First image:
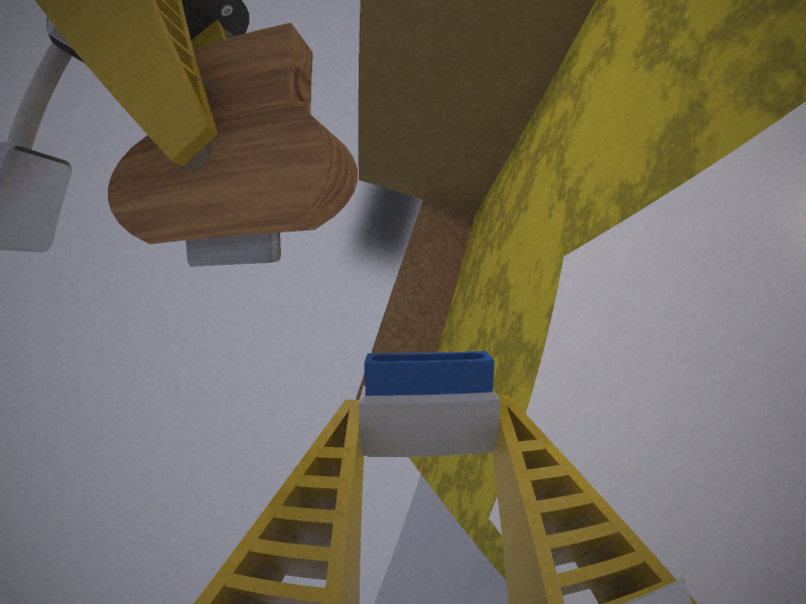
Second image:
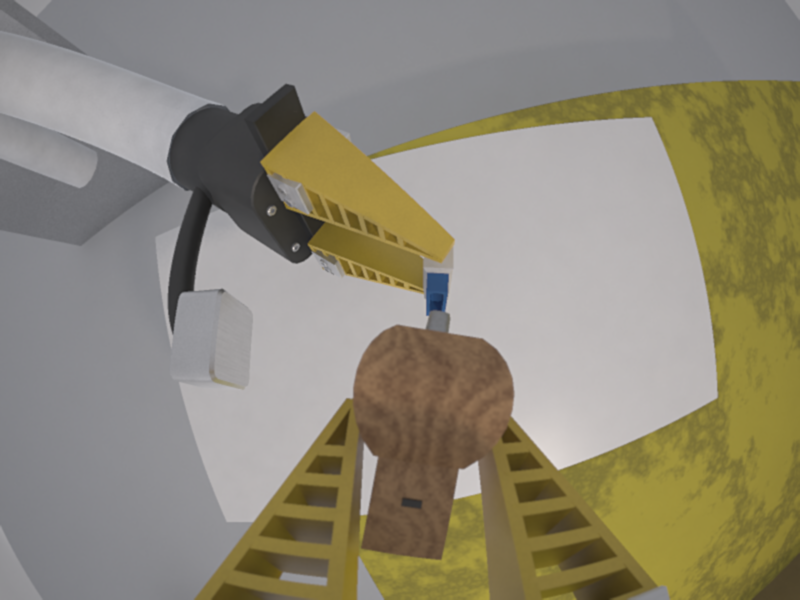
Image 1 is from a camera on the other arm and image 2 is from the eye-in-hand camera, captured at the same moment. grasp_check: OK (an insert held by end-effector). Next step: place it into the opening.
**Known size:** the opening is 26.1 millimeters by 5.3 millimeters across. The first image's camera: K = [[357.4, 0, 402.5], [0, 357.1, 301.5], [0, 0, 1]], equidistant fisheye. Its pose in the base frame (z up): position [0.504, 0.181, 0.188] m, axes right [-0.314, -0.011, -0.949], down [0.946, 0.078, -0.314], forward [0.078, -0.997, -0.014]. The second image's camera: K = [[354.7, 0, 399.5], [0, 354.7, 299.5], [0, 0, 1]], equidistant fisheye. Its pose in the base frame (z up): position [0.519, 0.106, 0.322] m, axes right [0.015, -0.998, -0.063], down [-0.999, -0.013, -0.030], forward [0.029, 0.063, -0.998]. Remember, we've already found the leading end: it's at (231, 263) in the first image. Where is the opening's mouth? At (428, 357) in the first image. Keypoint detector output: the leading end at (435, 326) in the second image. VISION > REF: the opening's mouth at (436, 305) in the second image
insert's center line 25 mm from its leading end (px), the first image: (228, 160)
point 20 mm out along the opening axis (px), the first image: (428, 270)
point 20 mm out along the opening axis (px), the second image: (433, 353)
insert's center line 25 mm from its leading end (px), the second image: (420, 420)
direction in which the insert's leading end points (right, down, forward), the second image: [0.17, -0.92, 0.34]
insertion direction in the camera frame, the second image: [0.08, -0.93, 0.35]
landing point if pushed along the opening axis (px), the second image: (438, 249)
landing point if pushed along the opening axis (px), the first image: (238, 356)
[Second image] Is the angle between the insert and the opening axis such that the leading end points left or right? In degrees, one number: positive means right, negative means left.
5
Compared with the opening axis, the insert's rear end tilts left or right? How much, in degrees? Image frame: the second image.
5 deg left
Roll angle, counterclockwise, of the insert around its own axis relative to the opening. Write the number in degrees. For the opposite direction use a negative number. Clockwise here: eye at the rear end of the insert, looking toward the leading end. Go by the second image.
-4
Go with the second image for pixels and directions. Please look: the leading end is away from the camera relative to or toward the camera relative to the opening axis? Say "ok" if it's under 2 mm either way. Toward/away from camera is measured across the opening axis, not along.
toward
